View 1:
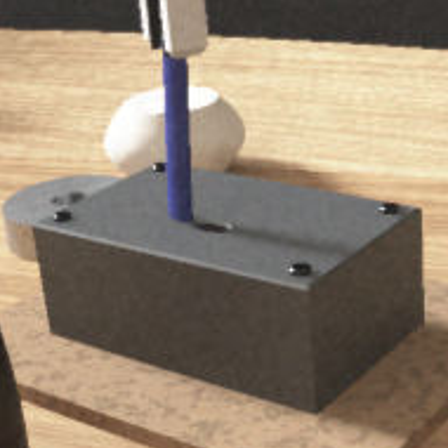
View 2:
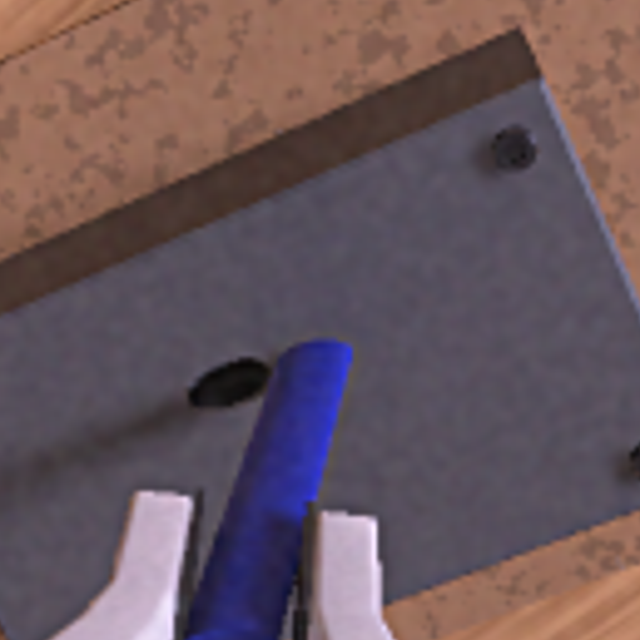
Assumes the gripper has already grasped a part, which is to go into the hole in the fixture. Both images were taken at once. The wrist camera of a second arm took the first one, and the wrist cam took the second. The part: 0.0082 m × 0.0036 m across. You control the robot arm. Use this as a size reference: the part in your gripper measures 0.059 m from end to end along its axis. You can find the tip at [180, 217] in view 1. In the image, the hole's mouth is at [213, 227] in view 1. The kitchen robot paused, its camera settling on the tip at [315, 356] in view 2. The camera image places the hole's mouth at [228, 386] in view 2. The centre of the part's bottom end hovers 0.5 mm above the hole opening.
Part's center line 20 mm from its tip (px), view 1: [177, 138]
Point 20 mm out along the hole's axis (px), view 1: [205, 145]
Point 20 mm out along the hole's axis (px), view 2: [212, 461]
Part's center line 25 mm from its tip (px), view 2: [284, 456]
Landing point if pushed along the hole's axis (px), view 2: [315, 354]
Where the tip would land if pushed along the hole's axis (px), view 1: [180, 219]
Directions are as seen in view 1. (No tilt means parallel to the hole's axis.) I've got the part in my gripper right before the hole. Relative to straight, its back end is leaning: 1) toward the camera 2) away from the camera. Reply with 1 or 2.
1
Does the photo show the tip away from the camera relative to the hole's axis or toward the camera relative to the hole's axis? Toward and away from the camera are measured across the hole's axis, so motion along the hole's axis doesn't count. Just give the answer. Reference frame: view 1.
Away
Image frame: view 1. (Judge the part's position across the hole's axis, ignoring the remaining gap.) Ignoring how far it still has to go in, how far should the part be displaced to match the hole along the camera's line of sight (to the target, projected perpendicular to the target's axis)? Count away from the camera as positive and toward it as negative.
-7.0 mm
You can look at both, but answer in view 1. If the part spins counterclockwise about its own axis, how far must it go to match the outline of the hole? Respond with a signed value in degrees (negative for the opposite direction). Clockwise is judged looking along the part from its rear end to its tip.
13
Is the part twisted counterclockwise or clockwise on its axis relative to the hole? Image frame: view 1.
Clockwise
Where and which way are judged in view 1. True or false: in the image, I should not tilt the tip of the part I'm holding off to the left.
True
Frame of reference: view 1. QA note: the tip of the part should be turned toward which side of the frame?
Right
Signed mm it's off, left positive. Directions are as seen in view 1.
7.4 mm
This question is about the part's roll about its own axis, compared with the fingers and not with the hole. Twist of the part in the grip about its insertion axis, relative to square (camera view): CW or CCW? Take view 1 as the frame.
CCW
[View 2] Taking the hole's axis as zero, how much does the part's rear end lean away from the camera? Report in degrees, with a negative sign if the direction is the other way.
3
